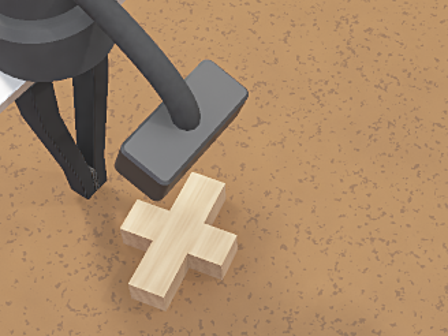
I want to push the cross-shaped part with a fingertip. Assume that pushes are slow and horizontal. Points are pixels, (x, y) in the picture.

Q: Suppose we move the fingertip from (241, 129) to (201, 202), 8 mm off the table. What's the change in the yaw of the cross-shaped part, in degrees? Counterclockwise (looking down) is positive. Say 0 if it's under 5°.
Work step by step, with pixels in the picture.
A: In the picture, it goes mostly down.
The center of mass is at (179, 239).
The push's line passes through the center of mass.
Pushing down, through the center of mass, slides it with almost no turn.
Answer: 0
